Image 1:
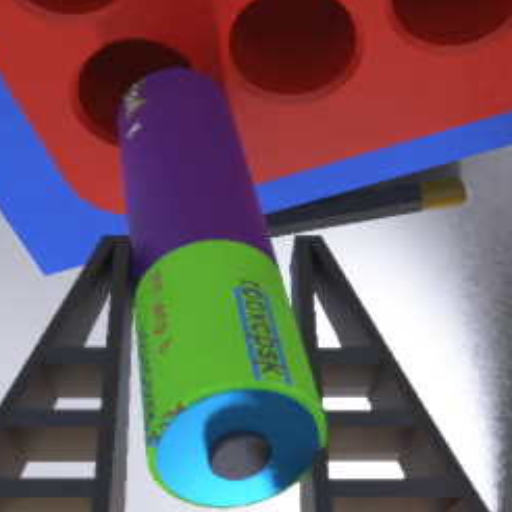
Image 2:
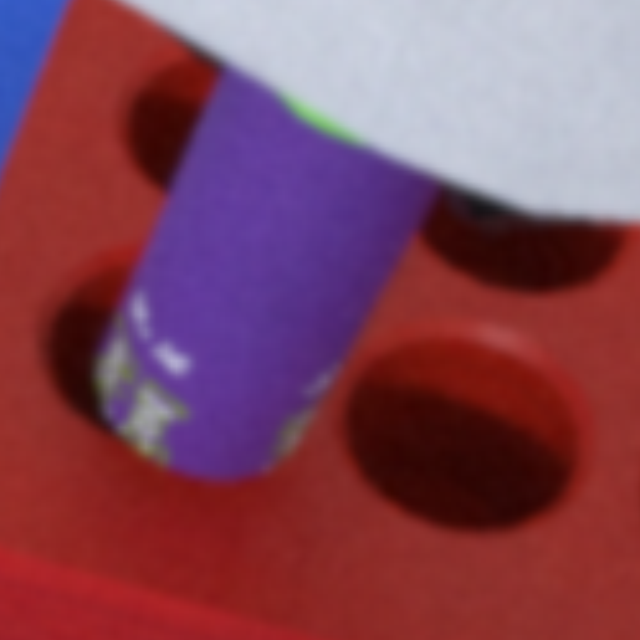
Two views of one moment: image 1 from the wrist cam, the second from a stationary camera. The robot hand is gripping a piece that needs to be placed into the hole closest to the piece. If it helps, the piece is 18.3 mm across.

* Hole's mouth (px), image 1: (138, 95)
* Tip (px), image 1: (174, 116)
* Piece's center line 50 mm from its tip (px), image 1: (217, 340)
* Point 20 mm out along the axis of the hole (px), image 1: (129, 177)
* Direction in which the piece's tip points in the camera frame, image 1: [-0.13, -0.46, 0.88]
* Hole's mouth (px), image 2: (165, 343)
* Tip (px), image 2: (201, 390)
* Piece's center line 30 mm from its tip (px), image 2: (312, 167)
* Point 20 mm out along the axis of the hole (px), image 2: (190, 195)
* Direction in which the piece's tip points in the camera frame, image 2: [-0.20, 0.57, 0.80]
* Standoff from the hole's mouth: 2 mm
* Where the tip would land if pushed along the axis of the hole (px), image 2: (199, 400)
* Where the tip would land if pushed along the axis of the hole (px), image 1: (174, 111)

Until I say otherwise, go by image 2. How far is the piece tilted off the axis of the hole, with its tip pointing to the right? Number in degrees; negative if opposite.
-10

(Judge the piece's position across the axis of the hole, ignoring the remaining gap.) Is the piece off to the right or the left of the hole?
It's off to the right.

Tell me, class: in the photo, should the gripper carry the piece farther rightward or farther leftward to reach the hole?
It should carry it farther leftward.

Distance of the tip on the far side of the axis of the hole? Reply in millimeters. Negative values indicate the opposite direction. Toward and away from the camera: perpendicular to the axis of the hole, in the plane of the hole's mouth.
-5

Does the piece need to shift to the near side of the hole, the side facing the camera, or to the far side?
far
